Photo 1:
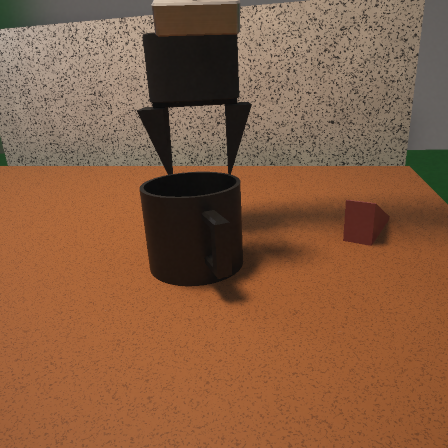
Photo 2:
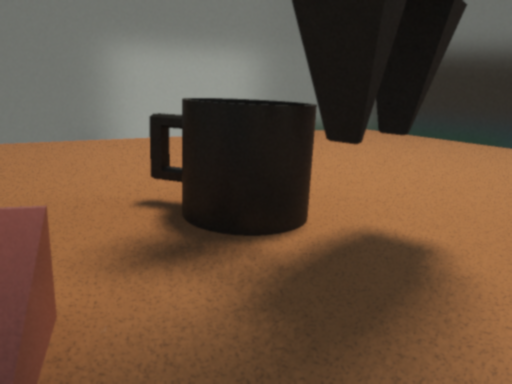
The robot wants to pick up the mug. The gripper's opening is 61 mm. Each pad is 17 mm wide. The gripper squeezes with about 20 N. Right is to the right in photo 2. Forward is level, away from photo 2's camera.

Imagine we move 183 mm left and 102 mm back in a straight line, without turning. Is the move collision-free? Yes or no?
Yes
